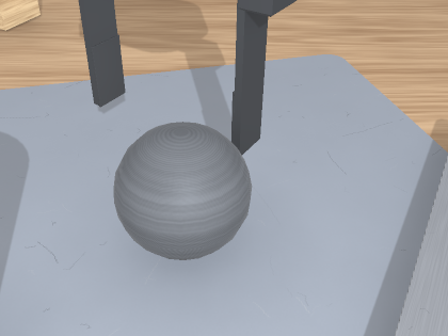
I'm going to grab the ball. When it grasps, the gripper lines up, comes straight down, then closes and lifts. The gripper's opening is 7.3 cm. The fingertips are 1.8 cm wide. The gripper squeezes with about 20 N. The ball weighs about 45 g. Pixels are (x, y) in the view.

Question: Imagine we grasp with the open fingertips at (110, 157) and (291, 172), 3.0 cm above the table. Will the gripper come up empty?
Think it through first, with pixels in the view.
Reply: Way in: clear.
The fingers overlap it by 2.2 cm from their tips.
Width at the pads: 5.1 cm
Once gripped, the pads press on it about 15° from head-on.
Weight: about 45 g
Center of mass: (183, 190), 1.2 cm horizontally from the middle of where it's gripped
The pads can hold that.
Answer: No.
